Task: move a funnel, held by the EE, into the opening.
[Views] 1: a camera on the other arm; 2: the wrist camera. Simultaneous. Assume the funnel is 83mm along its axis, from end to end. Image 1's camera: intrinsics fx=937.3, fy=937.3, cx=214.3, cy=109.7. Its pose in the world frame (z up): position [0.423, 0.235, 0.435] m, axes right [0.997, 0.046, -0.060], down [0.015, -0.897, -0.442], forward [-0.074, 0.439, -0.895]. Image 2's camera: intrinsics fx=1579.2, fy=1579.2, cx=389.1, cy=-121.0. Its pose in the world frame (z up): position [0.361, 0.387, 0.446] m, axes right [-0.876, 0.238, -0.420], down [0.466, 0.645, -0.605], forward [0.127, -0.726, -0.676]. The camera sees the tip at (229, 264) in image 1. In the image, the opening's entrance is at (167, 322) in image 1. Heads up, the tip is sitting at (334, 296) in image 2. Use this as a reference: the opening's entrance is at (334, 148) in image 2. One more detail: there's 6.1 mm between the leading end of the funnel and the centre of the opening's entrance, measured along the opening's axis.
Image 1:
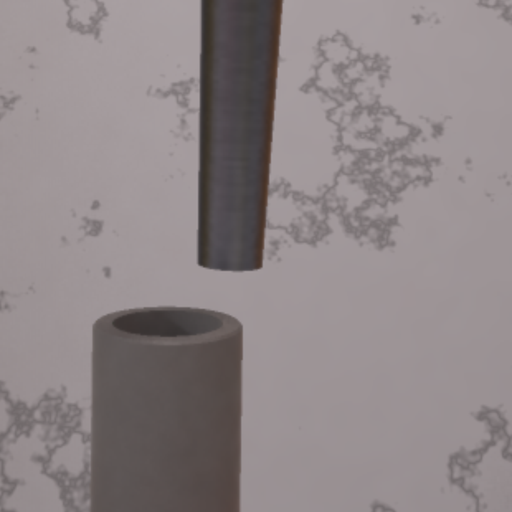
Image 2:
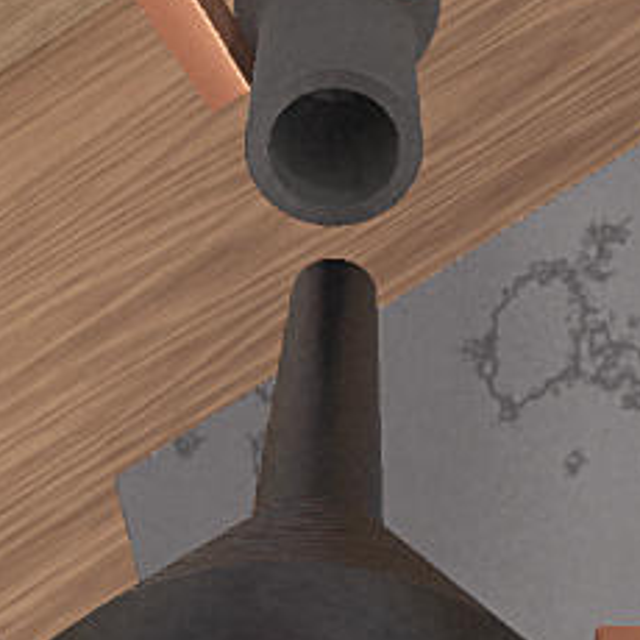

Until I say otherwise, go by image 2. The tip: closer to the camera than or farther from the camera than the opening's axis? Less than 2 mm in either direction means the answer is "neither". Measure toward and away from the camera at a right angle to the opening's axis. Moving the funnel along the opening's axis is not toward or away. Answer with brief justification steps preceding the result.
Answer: Image 2: tip at (334, 296), opening at (334, 148)
Image 1: tip at (229, 264), opening at (167, 322)
Let g be the gap along the axis, d the offset away from image 2's camera, and s the offset to the right in image 2
s ≈ 0.4 mm
In image 2 it looks 17.6 mm out along the axis: 0.46 g + 0.89 d = 17.6
In image 1 it looks 9.1 mm out along the axis: 0.97 g + 0.19 d + 0.14 s = 9.1
Solving: g = 6.1 mm, d = 16.6 mm
So: Farther
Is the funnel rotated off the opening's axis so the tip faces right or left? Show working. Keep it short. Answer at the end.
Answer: Tip at (334, 296)
50 mm back along its center line: (311, 604)
If it were straight, that would be at (328, 600)
The difference has a component of 17.1 px left
At about 11.01 px/mm, that's 17.1 / 11.01 = 1.6 mm
Its tail end leans asin(1.6 / 50) = 2° that way, so its tip points right
So: Right
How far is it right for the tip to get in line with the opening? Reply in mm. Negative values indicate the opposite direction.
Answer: -0.4
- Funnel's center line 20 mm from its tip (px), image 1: (235, 140)
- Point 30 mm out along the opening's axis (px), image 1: (170, 116)
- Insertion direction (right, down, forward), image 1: [-0.01, 1.00, 0.01]
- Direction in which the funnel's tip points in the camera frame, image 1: [-0.05, 1.00, 0.02]
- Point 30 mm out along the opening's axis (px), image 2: (330, 283)
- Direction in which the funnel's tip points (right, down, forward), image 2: [0.01, -0.31, 0.95]
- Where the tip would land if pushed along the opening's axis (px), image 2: (334, 268)
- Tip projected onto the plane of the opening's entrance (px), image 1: (229, 302)
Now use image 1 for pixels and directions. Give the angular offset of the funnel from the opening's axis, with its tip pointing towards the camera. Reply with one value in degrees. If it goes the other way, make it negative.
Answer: -1
